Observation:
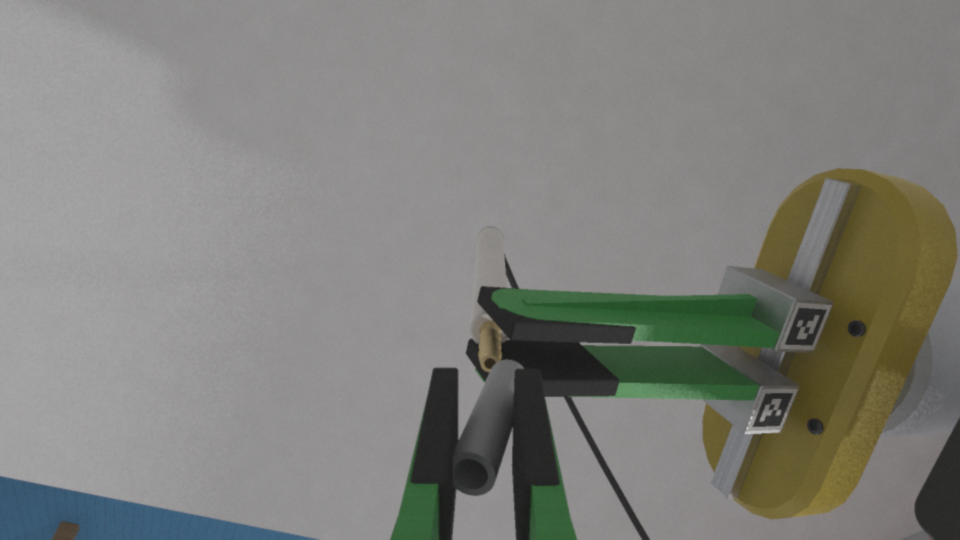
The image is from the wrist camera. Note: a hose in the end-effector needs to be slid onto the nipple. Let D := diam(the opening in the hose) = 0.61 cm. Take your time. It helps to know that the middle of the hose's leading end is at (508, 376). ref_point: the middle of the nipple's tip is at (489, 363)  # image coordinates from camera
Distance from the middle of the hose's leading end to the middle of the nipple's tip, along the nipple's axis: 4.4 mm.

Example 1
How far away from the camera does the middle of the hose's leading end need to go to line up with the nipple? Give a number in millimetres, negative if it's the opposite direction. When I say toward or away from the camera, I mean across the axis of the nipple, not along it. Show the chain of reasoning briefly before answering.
Leading end at (508, 376), nipple at (489, 363)
Gap along the axis ≈ 4.4 mm
Pushed straight on, it lands at (508, 367)
Its miss has a component of 4.8 px away from the camera
Scale that way ≈ 3.81 px/mm
Offset = 4.8 / 3.81 = 1.3 mm
Final answer: -1.3
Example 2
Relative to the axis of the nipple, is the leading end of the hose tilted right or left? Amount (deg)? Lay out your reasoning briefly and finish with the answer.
Leading end at (508, 376)
30 mm back along its center line: (479, 451)
If it were straight, that would be at (513, 452)
The difference has a component of 33.7 px left
At about 5.42 px/mm, that's 33.7 / 5.42 = 6.2 mm
Its rear end leans asin(6.2 / 30) = 12° that way, so its leading end points right
Final answer: 12° right
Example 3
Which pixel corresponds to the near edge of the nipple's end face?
(489, 355)
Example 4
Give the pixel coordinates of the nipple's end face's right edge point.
(499, 363)
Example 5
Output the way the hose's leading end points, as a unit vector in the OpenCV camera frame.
[0.21, -0.28, 0.93]
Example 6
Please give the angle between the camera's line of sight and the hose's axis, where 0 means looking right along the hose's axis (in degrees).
29
